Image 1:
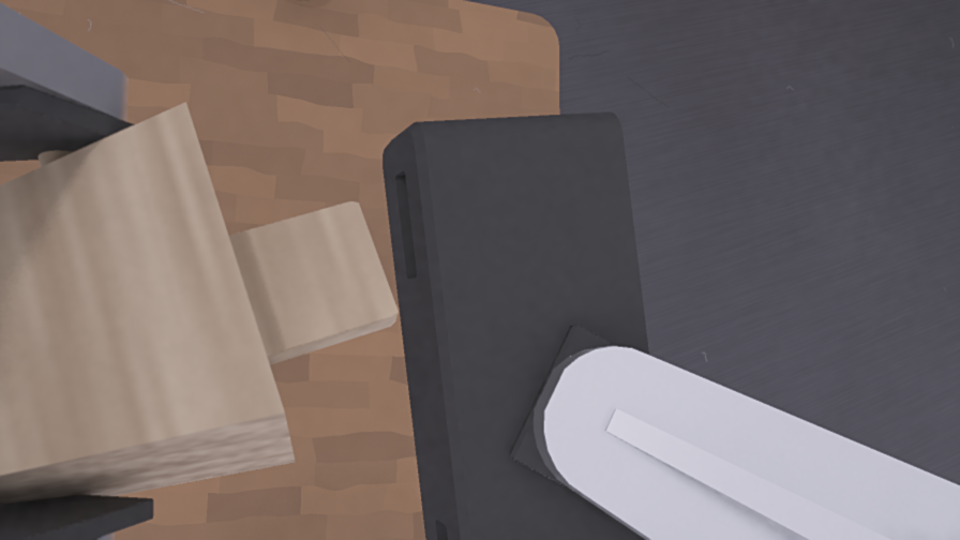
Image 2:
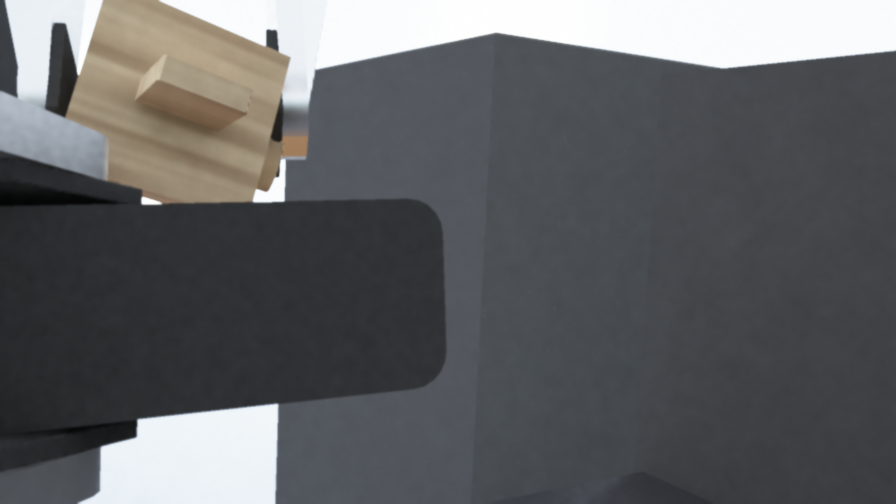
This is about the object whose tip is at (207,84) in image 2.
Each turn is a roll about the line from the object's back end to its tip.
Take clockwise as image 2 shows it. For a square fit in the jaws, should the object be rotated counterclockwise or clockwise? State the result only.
counterclockwise
